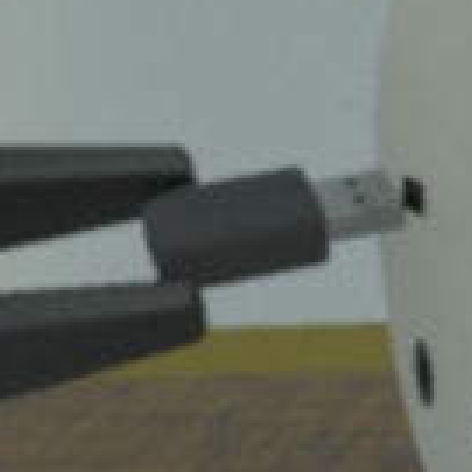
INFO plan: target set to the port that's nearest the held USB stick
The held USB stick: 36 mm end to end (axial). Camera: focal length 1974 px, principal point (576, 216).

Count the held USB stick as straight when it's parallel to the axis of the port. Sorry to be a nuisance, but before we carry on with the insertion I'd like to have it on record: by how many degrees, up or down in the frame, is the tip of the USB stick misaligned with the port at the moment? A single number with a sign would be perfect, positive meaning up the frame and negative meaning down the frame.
+6°
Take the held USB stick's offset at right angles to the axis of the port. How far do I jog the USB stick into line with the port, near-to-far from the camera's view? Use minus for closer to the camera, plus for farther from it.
-3.2 mm
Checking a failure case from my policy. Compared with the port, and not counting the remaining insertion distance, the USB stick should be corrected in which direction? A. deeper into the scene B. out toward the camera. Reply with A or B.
B
